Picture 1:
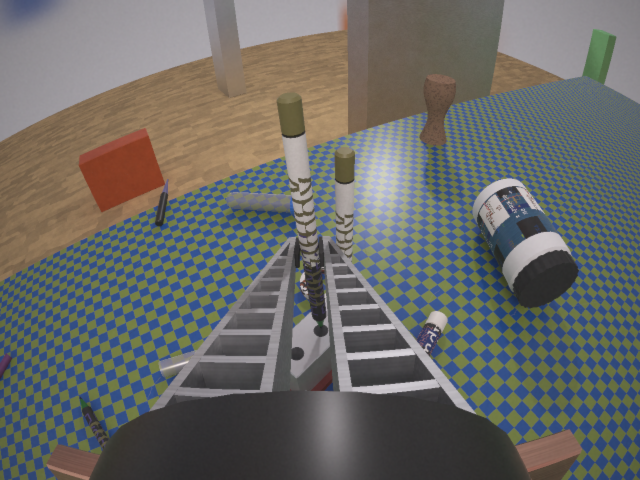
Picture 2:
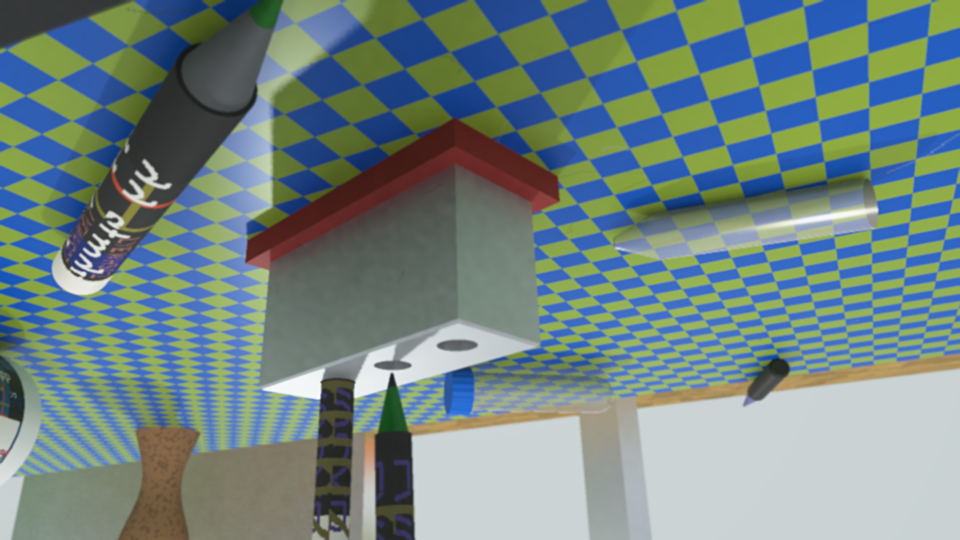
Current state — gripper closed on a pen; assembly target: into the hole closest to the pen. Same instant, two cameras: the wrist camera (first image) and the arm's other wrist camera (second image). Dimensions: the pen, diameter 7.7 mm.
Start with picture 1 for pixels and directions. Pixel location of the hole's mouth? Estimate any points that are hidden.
(320, 330)
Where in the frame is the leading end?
(321, 327)
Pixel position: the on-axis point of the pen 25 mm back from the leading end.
(317, 302)
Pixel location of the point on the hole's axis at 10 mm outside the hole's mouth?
(320, 321)
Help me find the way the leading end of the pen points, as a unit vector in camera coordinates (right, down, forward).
[0.08, 0.71, 0.70]
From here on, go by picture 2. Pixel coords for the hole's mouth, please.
(392, 365)
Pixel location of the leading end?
(391, 373)
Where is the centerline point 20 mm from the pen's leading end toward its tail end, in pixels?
(393, 469)
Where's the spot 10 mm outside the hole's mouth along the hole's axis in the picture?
(392, 412)
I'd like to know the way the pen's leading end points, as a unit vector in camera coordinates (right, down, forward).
[-0.06, -0.92, 0.38]
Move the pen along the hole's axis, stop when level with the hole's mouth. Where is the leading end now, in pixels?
(392, 366)
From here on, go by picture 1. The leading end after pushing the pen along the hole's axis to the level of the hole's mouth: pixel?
(321, 329)
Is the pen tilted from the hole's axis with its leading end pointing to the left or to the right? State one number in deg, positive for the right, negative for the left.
2
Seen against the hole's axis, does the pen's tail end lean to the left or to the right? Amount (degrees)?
Left, 2 deg
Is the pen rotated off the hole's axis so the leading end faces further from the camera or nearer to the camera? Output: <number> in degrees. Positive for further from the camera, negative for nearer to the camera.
0
